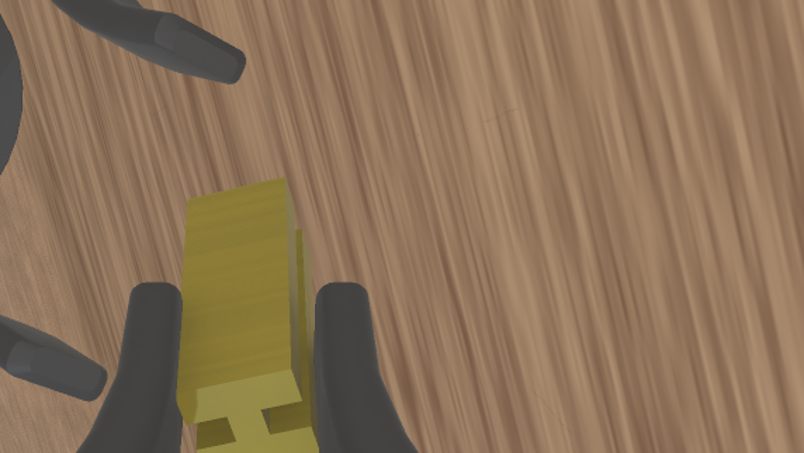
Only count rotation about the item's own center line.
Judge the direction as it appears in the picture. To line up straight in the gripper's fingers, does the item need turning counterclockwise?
no
